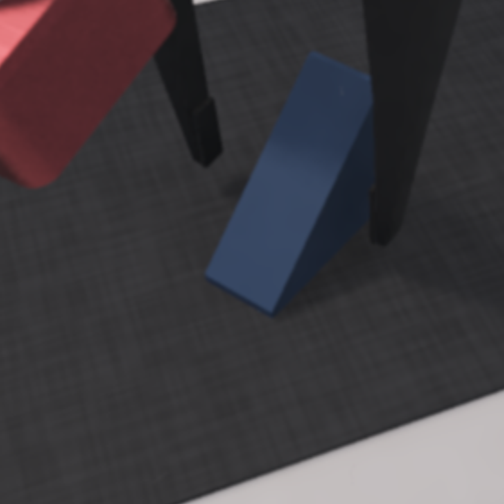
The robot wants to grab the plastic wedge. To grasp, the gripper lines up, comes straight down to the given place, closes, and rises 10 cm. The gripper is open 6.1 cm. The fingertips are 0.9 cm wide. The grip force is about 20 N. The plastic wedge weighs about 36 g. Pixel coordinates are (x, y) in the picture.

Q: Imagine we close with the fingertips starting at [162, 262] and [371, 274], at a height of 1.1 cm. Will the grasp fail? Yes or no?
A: Yes
